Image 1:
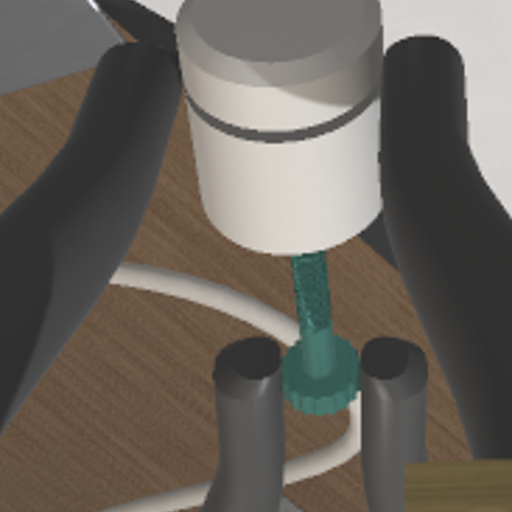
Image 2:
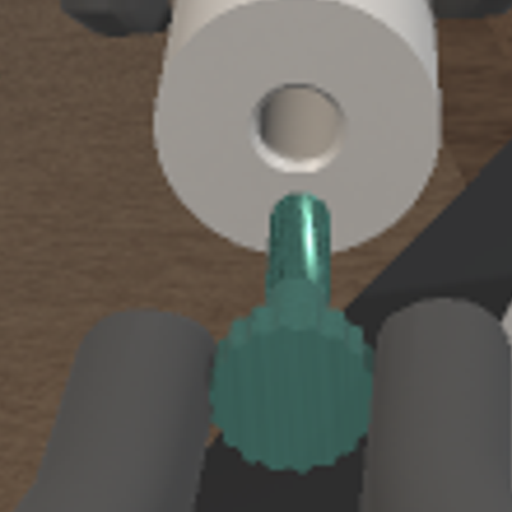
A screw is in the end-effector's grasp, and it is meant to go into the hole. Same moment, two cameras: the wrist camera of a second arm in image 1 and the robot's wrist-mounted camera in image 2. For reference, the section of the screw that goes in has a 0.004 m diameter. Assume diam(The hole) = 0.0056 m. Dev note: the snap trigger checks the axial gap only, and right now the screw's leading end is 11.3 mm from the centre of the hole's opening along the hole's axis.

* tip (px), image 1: (307, 246)

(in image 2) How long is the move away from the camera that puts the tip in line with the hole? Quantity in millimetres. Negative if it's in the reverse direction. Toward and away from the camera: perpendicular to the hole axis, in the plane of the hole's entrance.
-1.4
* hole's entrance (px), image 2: (298, 128)
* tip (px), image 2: (300, 218)
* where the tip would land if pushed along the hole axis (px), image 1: (299, 173)
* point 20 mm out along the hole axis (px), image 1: (308, 308)
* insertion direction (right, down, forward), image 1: [0.00, -0.78, -0.62]

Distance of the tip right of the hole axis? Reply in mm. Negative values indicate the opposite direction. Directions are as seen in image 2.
0.5
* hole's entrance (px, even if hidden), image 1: (296, 183)
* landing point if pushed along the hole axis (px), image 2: (304, 147)
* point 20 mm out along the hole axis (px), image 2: (290, 258)

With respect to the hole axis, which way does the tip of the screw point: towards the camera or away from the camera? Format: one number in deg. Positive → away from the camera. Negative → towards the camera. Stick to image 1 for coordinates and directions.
0

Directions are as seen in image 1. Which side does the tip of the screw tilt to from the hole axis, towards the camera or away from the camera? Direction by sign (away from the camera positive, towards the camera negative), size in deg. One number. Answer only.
0
